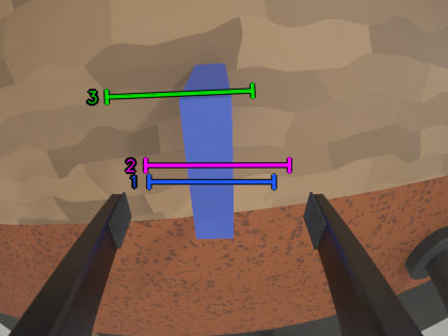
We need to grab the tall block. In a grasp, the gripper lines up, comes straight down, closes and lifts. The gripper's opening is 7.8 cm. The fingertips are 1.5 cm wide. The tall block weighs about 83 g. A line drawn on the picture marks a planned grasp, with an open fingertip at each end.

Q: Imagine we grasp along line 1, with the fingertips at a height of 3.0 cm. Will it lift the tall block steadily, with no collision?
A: Yes
